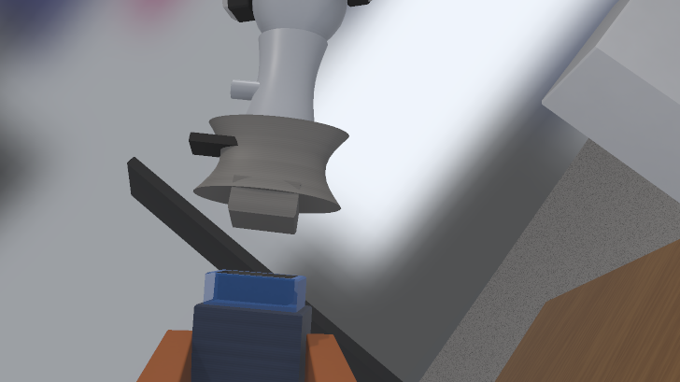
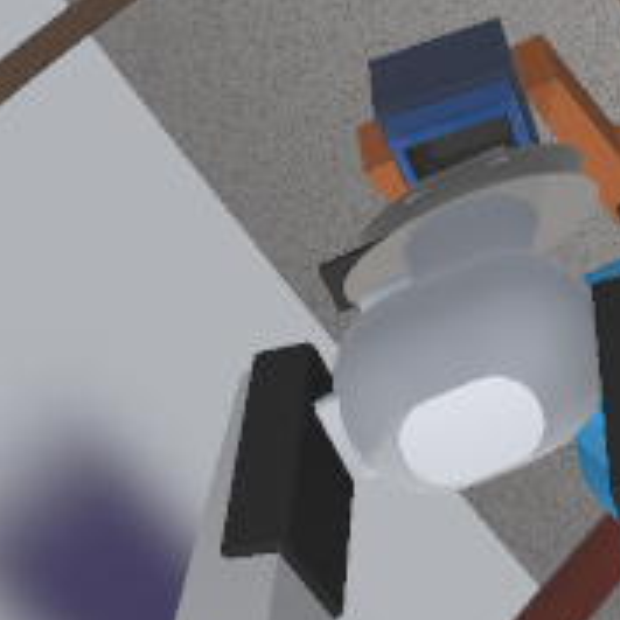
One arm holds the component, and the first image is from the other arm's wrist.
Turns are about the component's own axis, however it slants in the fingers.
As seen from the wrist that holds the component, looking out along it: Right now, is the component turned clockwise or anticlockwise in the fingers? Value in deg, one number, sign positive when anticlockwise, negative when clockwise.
+9
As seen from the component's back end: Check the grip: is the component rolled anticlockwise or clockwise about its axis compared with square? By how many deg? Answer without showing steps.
anticlockwise, 9 degrees
